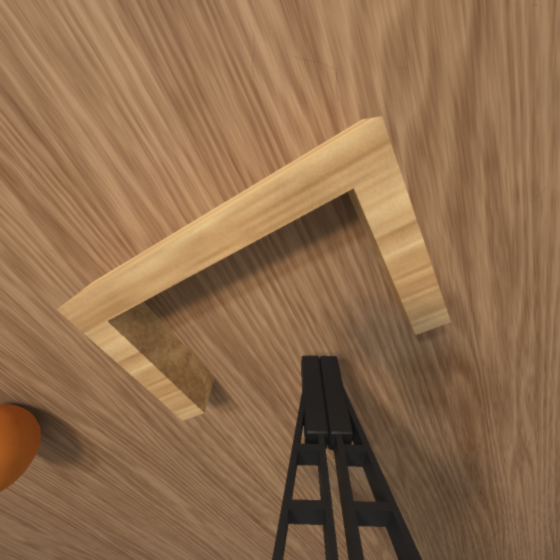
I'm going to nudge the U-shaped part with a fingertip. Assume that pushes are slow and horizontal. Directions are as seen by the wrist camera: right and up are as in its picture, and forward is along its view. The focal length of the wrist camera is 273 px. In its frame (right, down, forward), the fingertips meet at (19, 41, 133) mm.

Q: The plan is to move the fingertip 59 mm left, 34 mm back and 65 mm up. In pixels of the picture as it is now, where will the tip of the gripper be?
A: (169, 214)

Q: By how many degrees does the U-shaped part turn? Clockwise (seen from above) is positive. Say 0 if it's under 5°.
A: 0
